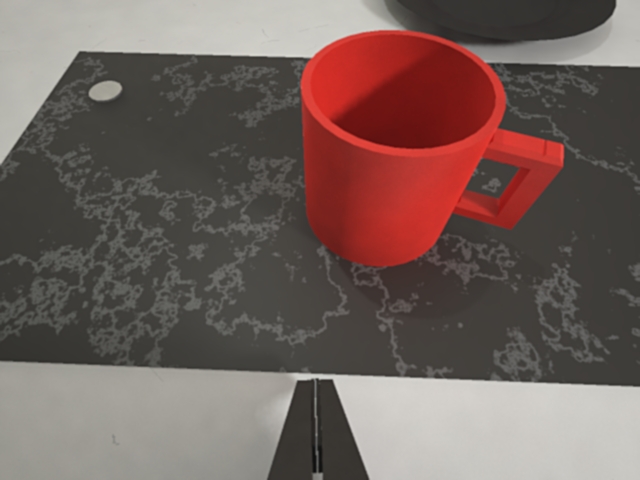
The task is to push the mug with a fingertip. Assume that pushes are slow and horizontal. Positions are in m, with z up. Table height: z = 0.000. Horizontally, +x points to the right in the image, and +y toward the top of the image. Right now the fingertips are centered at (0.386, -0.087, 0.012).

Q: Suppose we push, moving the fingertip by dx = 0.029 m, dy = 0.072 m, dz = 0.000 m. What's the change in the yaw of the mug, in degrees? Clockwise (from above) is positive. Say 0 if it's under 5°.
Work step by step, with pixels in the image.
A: The push goes from (315, 390) to (374, 233).
In the image, it goes mostly up.
The center of mass is at (395, 168). Projected to the push's height, it's at (388, 195).
The push's line passes through the center of mass.
Pushing up, through the center of mass, slides it with almost no turn.
Answer: 0

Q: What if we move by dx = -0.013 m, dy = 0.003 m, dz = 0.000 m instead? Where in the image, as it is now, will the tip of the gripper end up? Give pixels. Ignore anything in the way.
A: (282, 381)

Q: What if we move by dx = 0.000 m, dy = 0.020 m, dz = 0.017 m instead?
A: (315, 325)
